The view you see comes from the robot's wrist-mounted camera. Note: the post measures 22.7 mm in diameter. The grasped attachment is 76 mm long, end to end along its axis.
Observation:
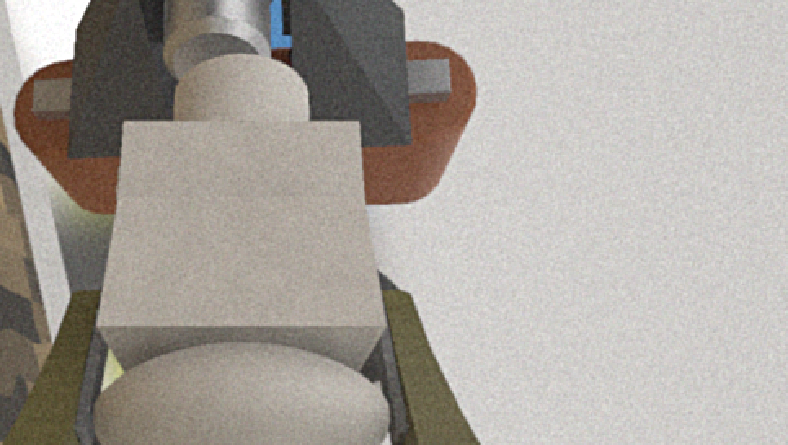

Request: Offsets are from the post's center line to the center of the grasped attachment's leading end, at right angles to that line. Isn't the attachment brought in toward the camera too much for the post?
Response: Yes
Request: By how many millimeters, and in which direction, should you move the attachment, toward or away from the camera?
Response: 0.8 mm away from the camera
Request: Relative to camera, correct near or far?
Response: Far
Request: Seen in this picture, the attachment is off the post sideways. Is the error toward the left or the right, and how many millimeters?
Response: Toward the right, 5.0 mm
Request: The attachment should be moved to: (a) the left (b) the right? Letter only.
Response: a
